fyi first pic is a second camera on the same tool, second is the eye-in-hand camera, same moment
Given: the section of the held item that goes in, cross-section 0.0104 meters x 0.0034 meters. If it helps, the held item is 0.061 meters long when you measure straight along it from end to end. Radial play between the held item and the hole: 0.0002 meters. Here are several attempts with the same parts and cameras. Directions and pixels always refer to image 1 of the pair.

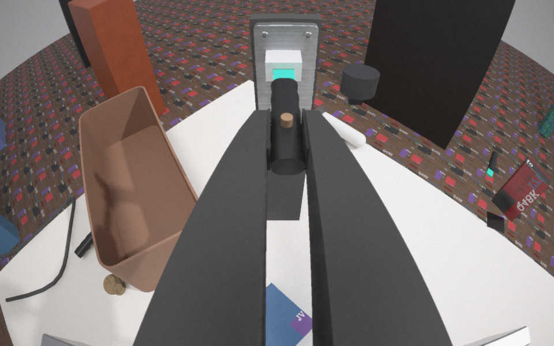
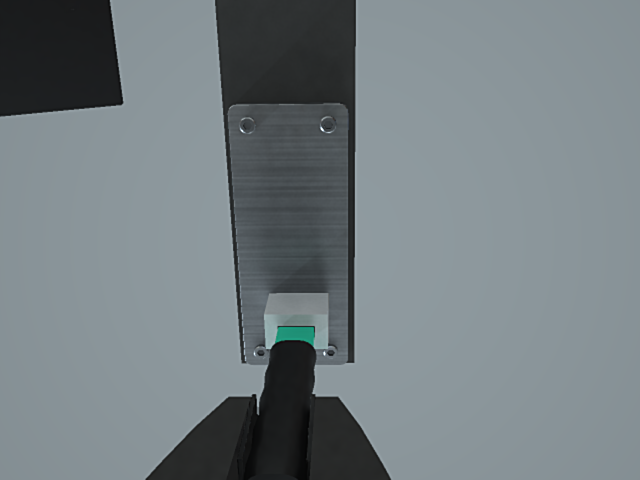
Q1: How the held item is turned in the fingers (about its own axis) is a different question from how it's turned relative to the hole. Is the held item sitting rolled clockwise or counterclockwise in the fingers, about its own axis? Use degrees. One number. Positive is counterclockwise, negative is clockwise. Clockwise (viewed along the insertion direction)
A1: 0.0
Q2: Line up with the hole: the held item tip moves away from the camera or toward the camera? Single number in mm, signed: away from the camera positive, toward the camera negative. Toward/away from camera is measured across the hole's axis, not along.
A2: 0.0
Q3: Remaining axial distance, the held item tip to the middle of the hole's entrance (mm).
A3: 0.2 mm

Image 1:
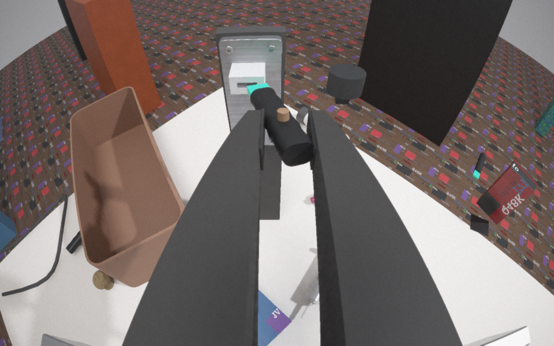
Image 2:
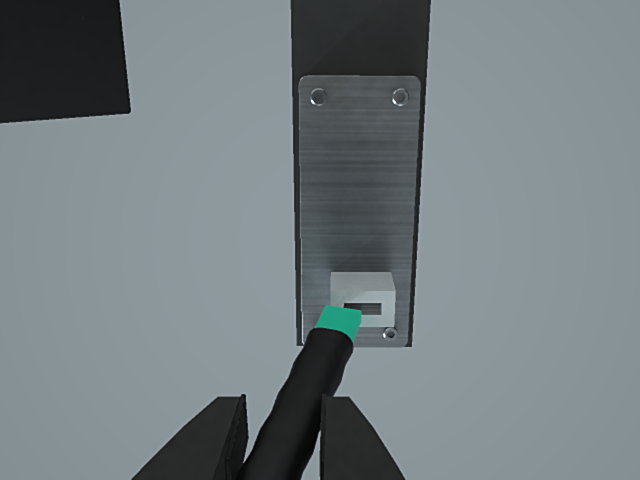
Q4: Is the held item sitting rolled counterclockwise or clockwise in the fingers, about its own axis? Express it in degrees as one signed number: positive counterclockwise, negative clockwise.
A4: 2.0
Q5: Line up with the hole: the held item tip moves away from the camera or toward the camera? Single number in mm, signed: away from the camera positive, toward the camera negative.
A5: 0.9
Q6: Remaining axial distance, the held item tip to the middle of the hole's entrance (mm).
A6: 1.9 mm

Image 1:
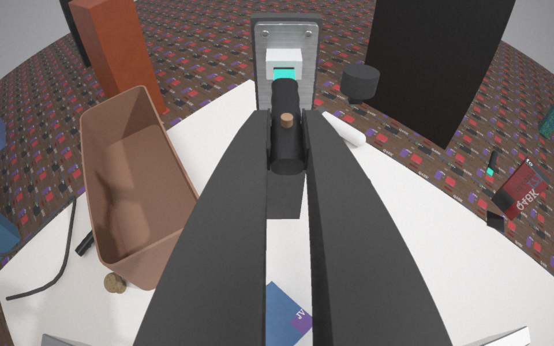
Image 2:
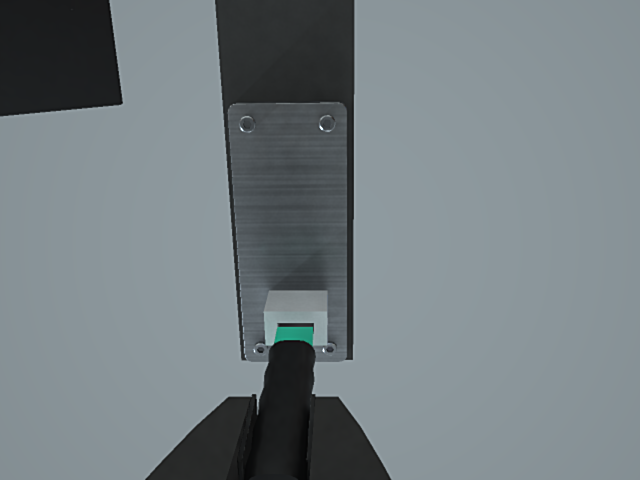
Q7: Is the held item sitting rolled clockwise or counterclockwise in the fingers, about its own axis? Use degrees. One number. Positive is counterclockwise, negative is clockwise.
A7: 0.0
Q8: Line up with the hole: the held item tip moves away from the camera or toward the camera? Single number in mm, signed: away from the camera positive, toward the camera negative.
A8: 0.0
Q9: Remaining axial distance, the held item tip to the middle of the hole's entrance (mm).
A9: 1.9 mm

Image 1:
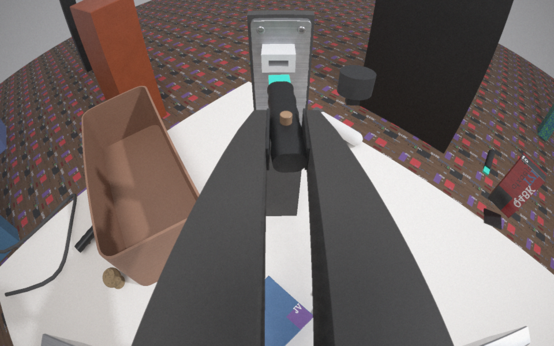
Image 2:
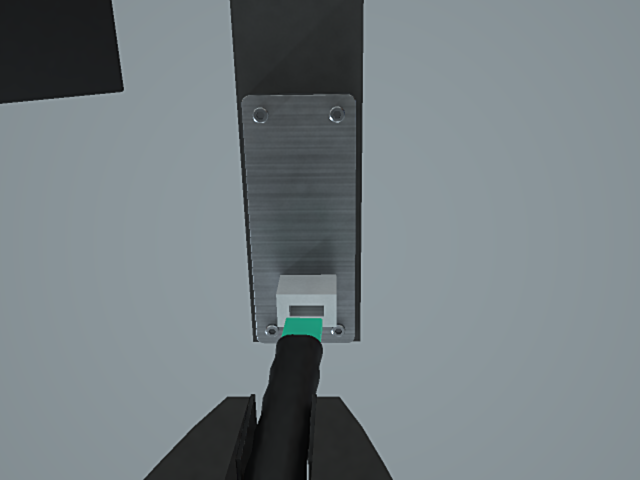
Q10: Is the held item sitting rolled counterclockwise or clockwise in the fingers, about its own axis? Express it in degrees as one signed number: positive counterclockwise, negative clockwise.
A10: 0.1
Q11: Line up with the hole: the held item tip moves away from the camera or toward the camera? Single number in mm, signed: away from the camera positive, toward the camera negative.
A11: -2.3
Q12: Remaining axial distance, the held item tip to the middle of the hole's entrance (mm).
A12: 11.2 mm

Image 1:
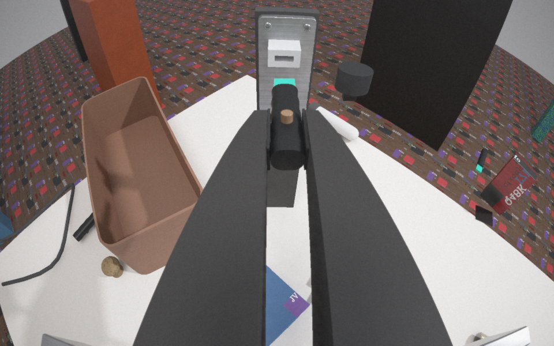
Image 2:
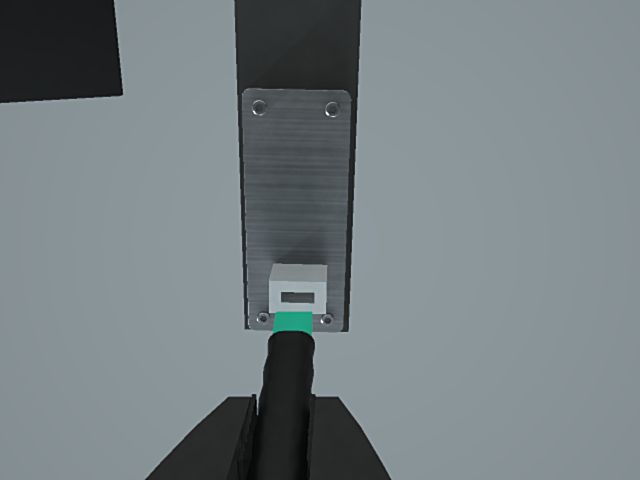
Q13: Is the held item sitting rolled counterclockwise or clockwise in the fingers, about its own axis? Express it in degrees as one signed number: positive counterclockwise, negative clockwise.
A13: 0.0
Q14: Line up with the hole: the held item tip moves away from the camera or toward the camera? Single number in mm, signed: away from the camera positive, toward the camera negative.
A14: -3.3
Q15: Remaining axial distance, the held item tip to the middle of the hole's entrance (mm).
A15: 18.8 mm

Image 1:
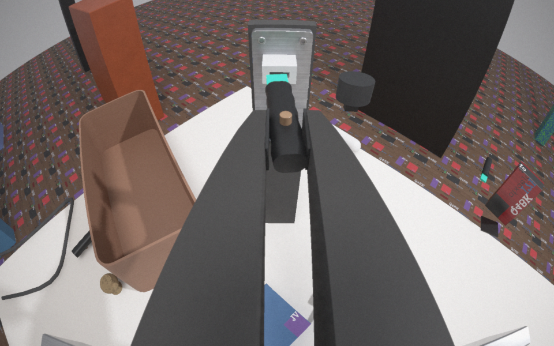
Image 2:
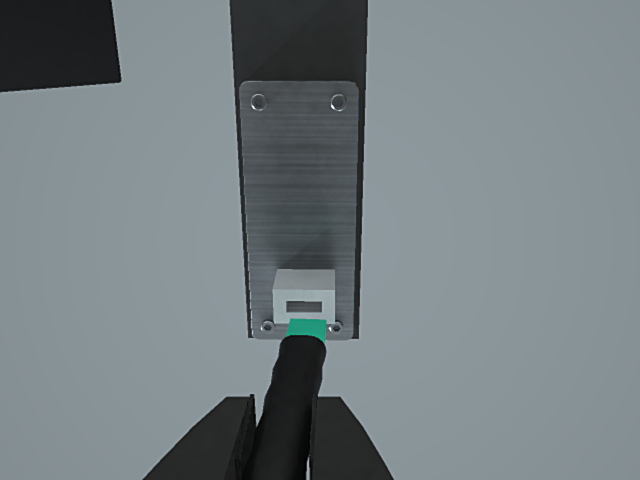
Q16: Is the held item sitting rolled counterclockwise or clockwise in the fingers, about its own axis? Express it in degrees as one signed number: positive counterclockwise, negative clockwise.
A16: 0.1
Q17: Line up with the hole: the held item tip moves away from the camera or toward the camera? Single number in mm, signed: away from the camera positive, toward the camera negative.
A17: 2.2
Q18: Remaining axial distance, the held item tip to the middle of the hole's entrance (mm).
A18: 5.9 mm
